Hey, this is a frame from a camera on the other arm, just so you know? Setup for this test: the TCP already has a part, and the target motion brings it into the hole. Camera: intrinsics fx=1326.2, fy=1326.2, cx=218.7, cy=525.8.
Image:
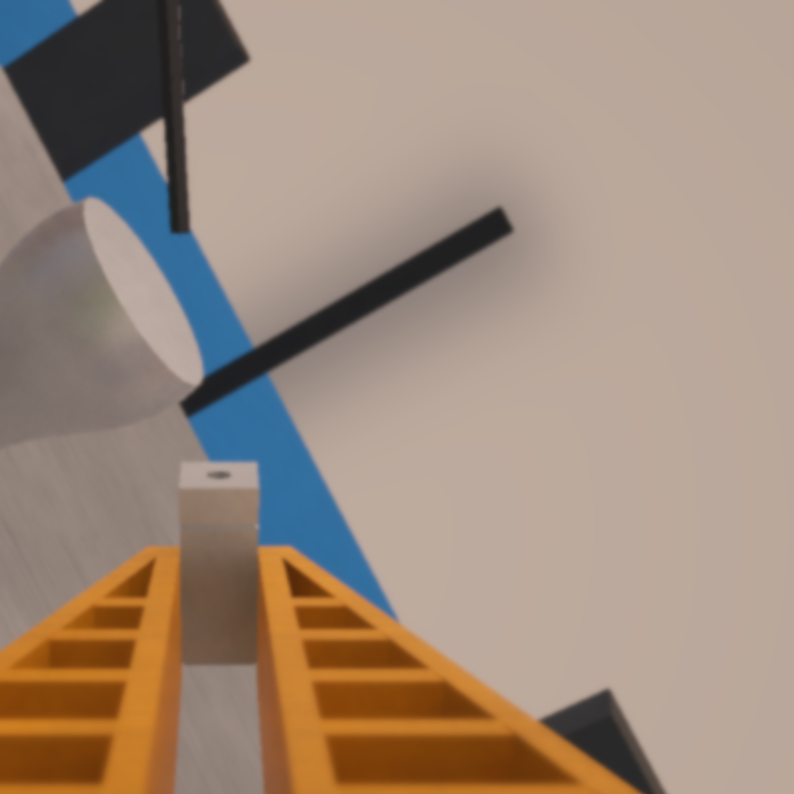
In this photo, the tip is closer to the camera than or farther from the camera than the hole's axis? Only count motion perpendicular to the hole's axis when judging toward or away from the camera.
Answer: Farther
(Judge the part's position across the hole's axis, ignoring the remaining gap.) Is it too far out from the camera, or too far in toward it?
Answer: Too far out from the camera, 25.4 mm.
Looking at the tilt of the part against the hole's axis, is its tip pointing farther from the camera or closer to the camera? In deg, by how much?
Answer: Closer, 0.7°
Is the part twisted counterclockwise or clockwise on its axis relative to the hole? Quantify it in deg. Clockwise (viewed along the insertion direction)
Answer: Can't tell exactly from this view: probably between 18.0° clockwise and 23.0° counterclockwise. I'd look again from closer, or from another side.
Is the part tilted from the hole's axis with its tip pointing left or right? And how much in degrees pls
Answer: Right, 2.7°
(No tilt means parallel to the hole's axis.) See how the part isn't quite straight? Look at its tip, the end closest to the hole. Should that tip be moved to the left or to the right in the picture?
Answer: Left
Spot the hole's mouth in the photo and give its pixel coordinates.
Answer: (219, 475)
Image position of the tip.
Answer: (180, 232)
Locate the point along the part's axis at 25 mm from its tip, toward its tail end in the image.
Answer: (169, 34)
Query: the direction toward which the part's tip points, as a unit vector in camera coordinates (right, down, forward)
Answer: [0.05, 0.94, 0.34]
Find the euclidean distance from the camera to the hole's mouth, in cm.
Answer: 16.4 cm
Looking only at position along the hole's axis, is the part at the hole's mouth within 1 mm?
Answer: No
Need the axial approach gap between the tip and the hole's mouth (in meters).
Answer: 0.0259 m
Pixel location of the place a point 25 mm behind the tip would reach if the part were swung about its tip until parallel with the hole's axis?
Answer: (178, 34)
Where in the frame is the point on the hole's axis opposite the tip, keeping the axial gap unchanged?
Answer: (219, 263)
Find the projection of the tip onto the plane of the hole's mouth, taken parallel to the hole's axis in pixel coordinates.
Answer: (182, 419)
